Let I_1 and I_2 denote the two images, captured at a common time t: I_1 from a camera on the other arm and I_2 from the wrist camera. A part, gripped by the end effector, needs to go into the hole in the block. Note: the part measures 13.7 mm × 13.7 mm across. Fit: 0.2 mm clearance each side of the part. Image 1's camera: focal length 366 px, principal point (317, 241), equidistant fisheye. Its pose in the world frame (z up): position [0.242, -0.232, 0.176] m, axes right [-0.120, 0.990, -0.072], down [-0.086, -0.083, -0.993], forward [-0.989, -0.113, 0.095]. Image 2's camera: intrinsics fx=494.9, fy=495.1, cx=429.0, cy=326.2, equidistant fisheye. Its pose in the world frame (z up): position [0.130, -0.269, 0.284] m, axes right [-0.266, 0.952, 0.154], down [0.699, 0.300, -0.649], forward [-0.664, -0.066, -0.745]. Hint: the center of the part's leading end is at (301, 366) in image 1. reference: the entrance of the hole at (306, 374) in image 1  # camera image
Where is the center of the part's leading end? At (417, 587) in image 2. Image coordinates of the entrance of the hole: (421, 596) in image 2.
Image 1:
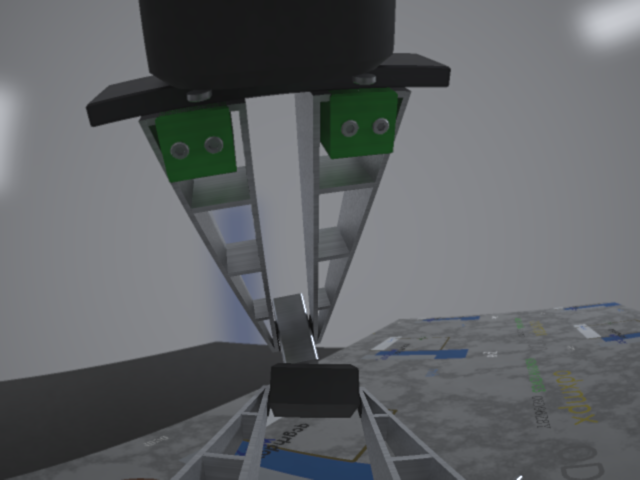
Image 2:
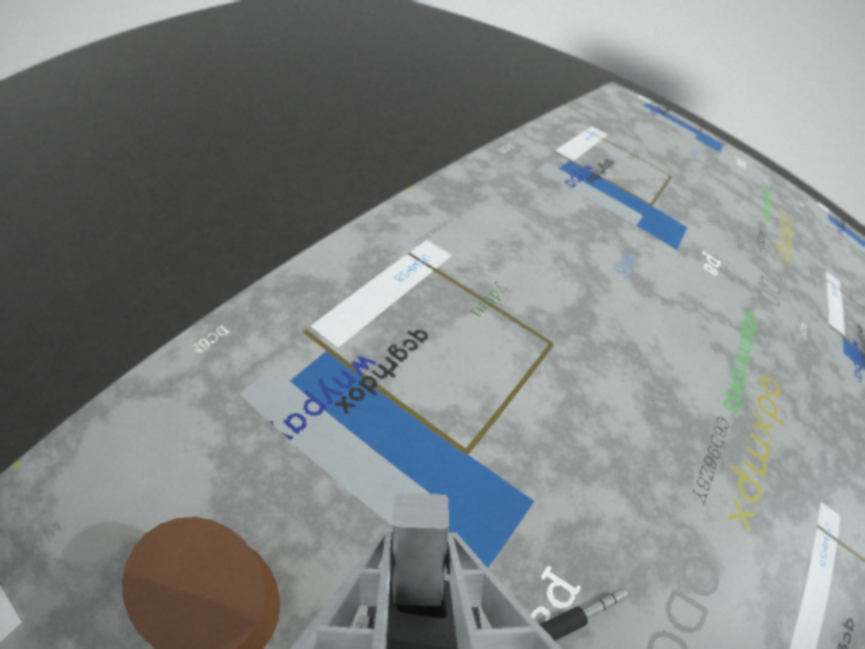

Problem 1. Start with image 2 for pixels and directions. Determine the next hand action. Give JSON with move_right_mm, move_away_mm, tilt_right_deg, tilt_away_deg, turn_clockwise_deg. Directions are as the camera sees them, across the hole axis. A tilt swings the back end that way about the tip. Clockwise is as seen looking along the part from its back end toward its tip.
{"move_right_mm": 1.9, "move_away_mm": 0.2, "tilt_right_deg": 12, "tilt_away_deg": 5, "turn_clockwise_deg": -2}
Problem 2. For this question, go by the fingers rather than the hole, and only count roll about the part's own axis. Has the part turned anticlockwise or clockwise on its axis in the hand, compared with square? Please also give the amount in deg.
Clockwise, 2°
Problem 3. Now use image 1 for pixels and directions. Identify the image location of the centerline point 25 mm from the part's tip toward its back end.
(289, 312)
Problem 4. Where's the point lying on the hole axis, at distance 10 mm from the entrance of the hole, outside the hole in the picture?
(306, 351)
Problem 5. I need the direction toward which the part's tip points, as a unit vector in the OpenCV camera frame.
[0.23, 0.79, -0.57]
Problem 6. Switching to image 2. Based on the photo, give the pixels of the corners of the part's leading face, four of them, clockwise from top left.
(395, 570), (441, 571), (442, 606), (392, 604)
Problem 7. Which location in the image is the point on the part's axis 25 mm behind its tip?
(420, 524)
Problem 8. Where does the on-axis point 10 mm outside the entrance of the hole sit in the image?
(430, 574)
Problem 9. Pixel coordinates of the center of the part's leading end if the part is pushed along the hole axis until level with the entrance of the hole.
(414, 594)
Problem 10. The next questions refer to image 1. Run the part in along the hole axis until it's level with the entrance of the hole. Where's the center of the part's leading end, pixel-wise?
(301, 374)
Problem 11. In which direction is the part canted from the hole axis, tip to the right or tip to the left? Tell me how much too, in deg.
Right, 13°
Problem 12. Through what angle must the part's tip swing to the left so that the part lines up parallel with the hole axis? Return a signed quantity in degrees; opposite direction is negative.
13
